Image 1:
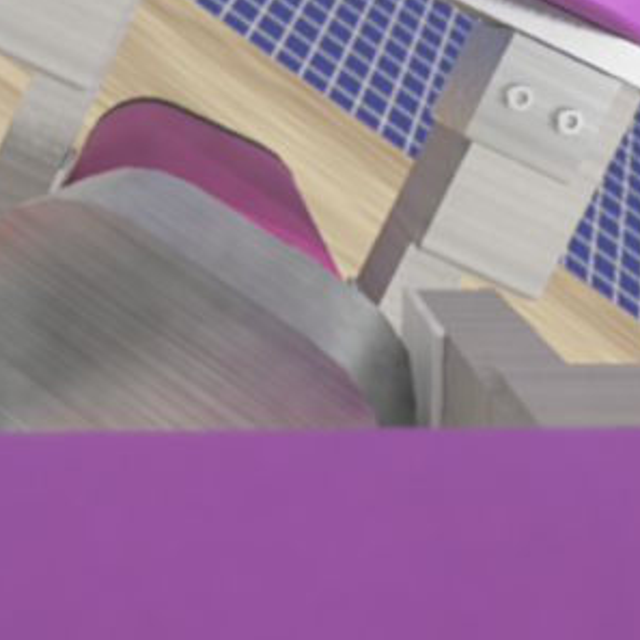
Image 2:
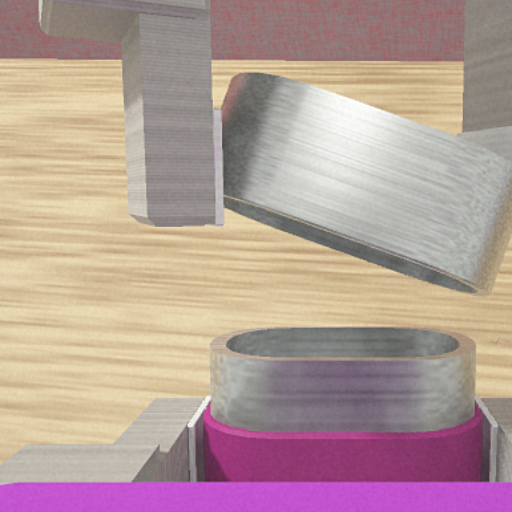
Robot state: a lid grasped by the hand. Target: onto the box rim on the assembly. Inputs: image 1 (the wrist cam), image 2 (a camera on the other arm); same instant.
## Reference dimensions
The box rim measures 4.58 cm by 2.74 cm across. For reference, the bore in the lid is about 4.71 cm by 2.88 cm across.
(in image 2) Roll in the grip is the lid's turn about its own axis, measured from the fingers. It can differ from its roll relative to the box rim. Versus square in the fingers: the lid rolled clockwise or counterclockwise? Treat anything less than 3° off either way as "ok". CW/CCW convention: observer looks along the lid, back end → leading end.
clockwise
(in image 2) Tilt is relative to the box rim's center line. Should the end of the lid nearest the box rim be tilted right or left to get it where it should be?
right
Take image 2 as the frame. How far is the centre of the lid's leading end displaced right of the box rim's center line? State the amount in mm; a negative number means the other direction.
-0.4
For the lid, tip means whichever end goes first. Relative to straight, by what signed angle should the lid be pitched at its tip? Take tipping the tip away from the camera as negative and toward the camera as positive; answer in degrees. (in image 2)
-9°
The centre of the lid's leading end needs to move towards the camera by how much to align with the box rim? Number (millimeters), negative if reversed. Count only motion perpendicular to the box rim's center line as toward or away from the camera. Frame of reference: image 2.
-4.0
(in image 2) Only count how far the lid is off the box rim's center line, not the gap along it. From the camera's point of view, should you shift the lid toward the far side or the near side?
The far side
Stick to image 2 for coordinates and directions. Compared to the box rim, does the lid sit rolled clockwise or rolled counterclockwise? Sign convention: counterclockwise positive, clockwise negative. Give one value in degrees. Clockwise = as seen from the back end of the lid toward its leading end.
-2
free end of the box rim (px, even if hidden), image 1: (191, 326)
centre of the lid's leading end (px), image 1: (209, 348)
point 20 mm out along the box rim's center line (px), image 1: (192, 385)
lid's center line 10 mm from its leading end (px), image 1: (178, 377)
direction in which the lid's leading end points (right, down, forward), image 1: [0.36, -0.09, 0.93]
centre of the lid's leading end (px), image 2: (340, 244)
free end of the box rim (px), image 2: (342, 341)
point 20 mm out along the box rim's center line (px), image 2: (342, 226)
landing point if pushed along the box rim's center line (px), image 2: (340, 346)
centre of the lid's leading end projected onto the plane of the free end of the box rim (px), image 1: (206, 301)
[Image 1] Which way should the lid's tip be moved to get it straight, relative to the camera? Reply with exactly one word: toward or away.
toward
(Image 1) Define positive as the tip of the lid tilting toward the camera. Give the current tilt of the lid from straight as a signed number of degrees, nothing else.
-2
